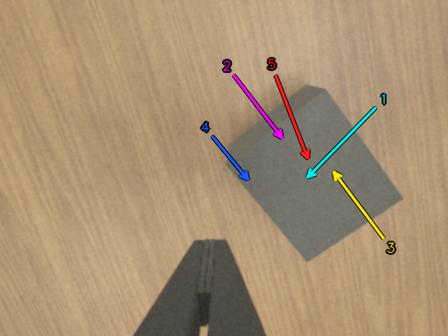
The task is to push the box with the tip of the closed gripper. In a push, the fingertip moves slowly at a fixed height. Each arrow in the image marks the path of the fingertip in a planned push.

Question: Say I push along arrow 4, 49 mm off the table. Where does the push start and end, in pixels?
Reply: From [212, 136] to [247, 179]

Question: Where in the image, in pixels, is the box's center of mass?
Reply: [306, 169]

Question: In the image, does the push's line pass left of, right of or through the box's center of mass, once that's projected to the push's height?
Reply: Left of it

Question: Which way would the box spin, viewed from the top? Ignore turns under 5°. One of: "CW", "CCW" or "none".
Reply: CCW
